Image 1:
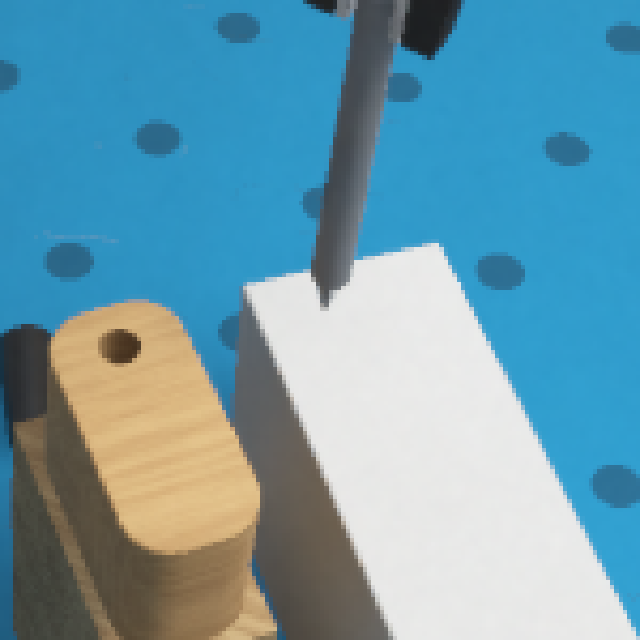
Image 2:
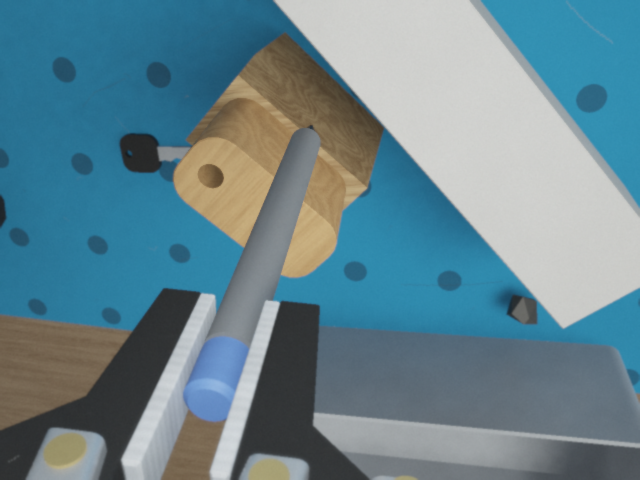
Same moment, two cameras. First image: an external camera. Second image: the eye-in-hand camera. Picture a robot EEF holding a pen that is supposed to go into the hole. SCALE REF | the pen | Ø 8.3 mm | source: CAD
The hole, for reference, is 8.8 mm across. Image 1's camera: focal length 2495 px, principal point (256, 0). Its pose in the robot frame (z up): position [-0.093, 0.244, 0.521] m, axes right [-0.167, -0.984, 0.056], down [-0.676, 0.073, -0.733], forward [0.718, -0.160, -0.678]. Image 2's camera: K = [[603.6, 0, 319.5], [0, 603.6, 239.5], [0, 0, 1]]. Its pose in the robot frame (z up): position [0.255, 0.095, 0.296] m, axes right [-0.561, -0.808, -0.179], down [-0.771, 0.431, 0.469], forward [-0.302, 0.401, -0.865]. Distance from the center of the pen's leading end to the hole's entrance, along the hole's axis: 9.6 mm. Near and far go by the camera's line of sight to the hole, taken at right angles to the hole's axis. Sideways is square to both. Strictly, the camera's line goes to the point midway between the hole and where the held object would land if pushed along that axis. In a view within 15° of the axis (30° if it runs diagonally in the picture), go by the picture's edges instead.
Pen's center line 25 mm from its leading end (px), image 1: (337, 234)
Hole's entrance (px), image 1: (119, 346)
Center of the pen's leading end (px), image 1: (324, 309)
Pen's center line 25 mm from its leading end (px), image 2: (298, 161)
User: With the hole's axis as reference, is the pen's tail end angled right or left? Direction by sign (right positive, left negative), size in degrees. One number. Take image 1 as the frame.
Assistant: 0
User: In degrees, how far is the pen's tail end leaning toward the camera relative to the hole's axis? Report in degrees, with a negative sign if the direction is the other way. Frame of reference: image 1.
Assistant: 0
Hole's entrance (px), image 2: (210, 176)
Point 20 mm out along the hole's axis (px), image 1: (124, 288)
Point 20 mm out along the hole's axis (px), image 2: (192, 204)
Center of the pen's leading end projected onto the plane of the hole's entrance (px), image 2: (315, 114)
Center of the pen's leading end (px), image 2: (311, 126)
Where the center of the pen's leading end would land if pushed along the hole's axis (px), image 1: (319, 336)
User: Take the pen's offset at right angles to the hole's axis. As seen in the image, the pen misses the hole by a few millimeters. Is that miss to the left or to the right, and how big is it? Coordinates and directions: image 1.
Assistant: To the right, 41 mm
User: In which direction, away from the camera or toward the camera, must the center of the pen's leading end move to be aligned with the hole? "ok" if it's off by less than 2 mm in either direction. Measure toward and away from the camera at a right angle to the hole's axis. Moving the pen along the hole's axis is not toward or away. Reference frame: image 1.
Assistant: Toward
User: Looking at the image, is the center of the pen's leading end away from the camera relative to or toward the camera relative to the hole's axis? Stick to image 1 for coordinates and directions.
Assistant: Away
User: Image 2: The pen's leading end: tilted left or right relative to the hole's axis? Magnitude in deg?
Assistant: 0°
